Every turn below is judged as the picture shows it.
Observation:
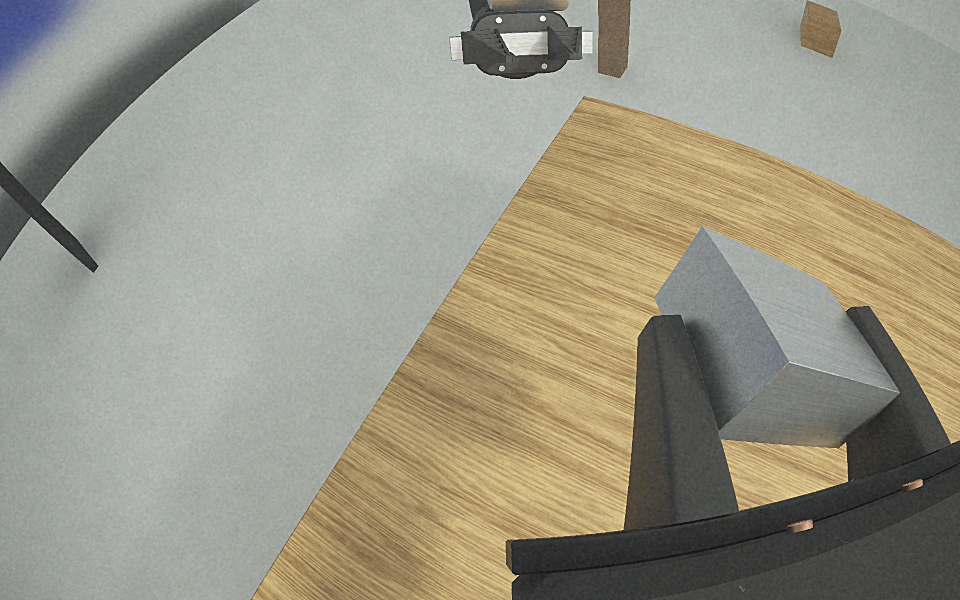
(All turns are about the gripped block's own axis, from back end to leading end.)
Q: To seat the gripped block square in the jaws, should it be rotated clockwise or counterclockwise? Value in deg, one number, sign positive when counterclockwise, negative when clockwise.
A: 20

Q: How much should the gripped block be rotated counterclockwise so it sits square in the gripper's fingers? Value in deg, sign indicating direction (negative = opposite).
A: 20
